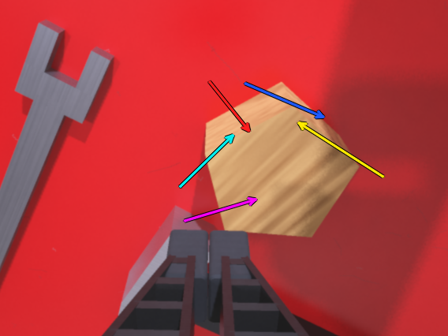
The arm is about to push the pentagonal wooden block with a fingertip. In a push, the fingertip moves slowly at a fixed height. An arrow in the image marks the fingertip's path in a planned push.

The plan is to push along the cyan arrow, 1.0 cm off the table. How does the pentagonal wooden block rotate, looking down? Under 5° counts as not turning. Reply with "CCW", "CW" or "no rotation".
CW
